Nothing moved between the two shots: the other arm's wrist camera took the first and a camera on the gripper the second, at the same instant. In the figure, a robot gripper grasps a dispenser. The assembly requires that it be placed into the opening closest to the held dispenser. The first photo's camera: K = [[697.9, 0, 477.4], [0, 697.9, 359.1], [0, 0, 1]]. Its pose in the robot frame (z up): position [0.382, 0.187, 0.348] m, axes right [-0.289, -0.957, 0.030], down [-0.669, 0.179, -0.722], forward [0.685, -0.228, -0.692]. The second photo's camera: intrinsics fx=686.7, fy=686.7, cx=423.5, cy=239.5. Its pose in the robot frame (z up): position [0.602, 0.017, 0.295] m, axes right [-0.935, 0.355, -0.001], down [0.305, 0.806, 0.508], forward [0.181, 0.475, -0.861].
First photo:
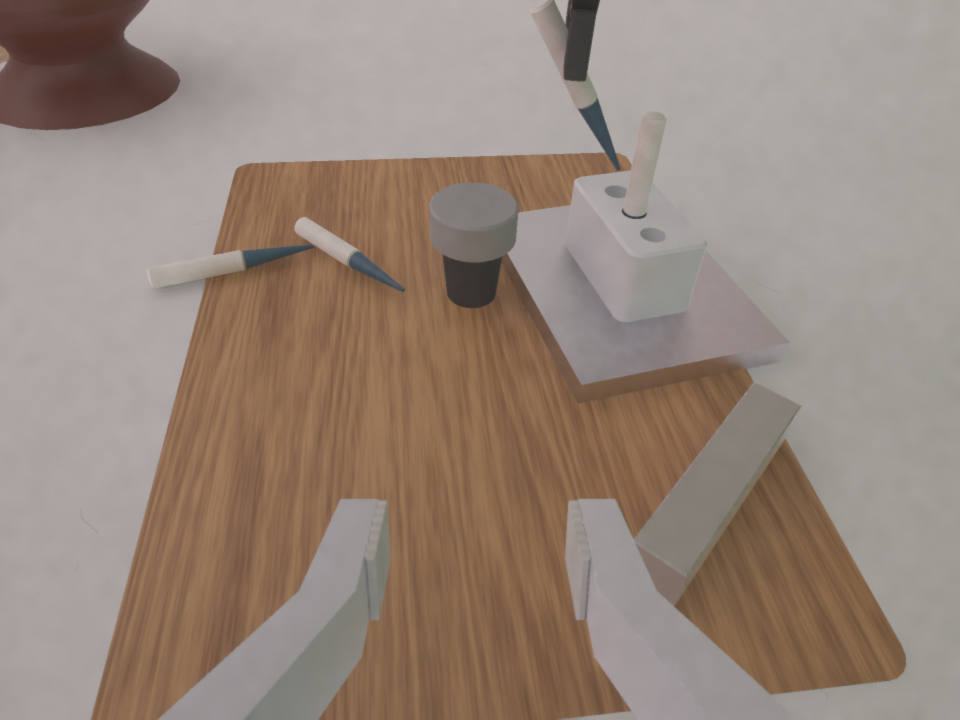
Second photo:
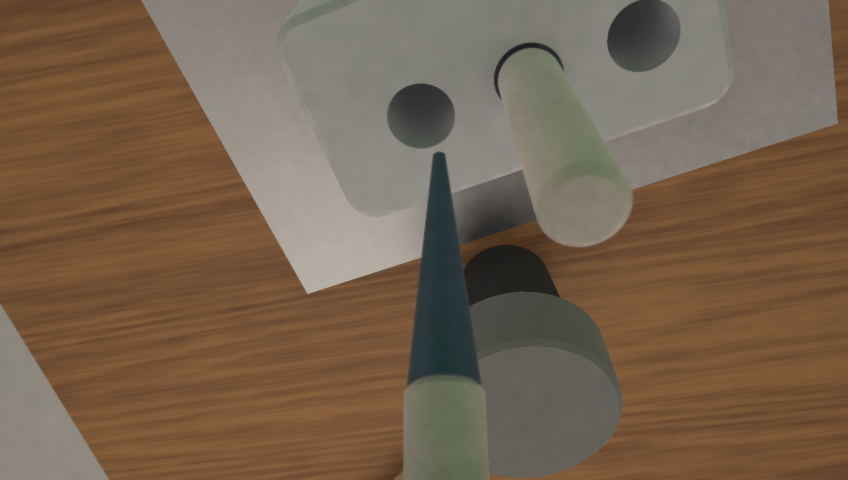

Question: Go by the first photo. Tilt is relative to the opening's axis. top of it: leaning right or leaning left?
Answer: left
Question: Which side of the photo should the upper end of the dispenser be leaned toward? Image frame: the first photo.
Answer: The right.
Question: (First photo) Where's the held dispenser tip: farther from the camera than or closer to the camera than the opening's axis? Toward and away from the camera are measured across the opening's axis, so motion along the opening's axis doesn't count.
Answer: closer
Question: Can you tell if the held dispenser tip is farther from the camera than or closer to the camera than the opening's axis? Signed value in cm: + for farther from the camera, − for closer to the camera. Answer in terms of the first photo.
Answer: -0.27
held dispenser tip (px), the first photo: [618, 169]
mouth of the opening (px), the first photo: [616, 191]
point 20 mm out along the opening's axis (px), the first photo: [624, 147]
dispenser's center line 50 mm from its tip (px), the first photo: [567, 60]
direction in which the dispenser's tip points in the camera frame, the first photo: [0.50, 0.65, 0.58]
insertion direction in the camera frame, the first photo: [-0.03, 0.72, 0.69]
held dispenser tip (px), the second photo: [439, 155]
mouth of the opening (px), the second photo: [421, 116]
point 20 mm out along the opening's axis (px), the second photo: [420, 173]
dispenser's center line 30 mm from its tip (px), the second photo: [443, 370]
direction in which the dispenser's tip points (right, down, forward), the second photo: [-0.01, -0.88, 0.47]
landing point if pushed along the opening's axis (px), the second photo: [437, 124]
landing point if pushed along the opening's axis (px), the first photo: [614, 194]
